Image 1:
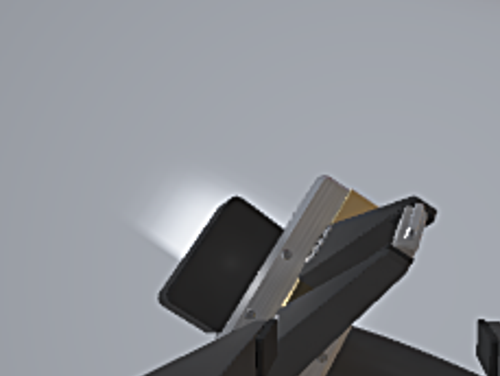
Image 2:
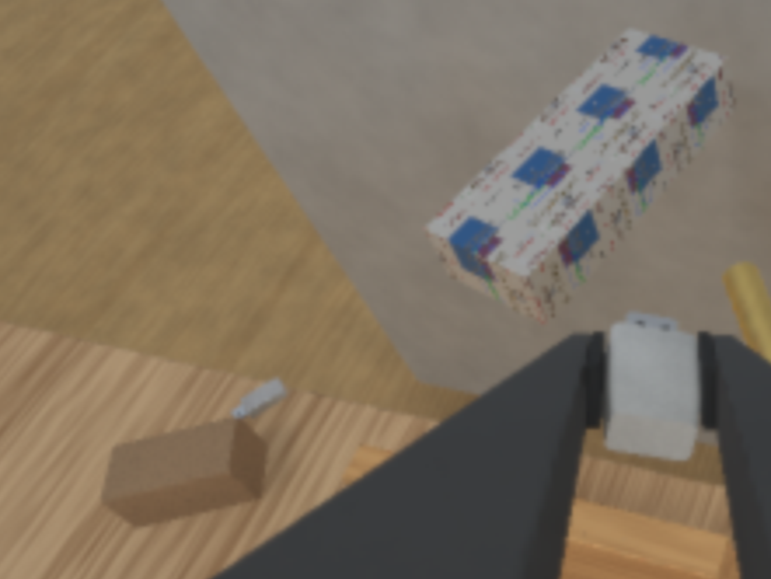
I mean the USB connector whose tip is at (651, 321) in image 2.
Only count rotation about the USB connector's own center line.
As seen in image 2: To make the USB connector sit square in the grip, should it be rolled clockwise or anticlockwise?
anticlockwise
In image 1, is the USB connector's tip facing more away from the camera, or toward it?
toward
